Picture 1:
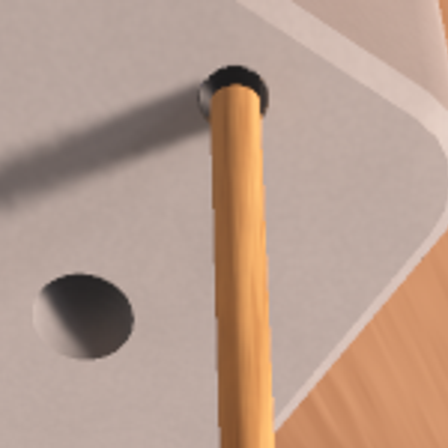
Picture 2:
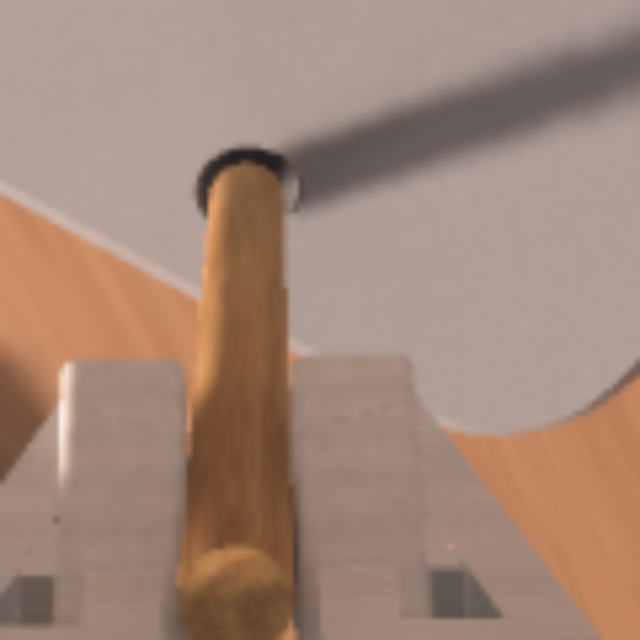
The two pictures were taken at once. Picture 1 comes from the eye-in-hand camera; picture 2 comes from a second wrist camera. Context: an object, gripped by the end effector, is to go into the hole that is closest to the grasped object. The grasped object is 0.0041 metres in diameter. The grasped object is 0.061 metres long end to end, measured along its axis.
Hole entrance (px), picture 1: (233,99)
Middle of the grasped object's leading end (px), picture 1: (235,104)
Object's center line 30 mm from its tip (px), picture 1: (246,420)
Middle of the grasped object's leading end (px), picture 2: (246,200)
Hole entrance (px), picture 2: (248,191)
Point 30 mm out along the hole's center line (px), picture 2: (257,540)
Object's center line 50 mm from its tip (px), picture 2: (239,495)
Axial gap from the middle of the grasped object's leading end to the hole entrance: 1 mm
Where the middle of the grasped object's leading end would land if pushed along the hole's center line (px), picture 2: (246,191)
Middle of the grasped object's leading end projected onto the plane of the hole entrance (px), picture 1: (234,98)

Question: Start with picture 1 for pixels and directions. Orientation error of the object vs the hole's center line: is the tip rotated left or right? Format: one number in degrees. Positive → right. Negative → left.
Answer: -1

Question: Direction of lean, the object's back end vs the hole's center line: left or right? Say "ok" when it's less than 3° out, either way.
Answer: ok

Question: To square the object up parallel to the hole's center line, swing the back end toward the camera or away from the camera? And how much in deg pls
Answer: Toward, 20°

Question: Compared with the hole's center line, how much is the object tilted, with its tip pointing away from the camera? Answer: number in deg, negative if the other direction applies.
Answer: -20

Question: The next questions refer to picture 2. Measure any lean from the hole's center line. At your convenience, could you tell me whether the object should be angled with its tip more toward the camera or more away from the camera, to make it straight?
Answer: Toward

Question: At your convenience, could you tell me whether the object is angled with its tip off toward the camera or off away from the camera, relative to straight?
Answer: Away
